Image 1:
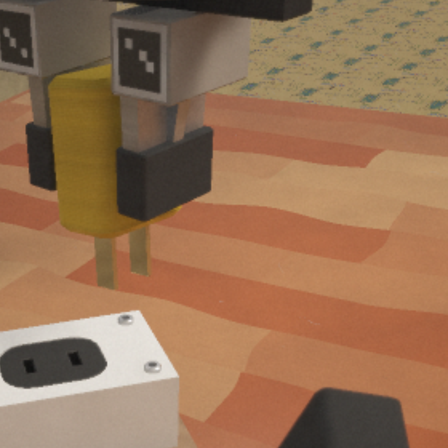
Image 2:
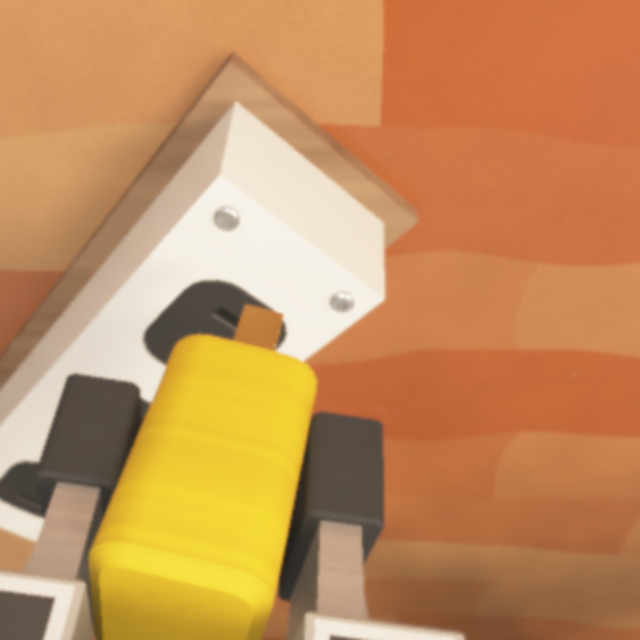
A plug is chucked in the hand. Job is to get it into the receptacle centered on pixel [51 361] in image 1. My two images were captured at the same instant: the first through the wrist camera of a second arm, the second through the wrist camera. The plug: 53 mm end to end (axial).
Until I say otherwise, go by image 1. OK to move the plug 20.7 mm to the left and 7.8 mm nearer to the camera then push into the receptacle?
No. Swing the plug's tail end 7° nearer to the camera, pivoting on its tip. Turn it 31° clockwise, as seen from its tail end. Then make that move, and slide it straight in.
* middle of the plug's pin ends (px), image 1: [124, 281]
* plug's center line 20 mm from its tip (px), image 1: [120, 207]
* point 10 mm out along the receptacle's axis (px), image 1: [49, 329]
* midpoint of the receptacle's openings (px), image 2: [213, 338]
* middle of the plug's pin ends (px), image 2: [259, 341]
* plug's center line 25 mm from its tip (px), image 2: [225, 454]
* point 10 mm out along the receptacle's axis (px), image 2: [206, 374]
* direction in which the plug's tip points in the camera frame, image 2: [0.18, -0.74, 0.64]
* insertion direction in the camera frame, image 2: [0.08, -0.80, 0.59]
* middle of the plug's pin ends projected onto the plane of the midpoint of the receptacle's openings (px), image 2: [268, 265]
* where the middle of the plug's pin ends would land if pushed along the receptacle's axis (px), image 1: [126, 343]
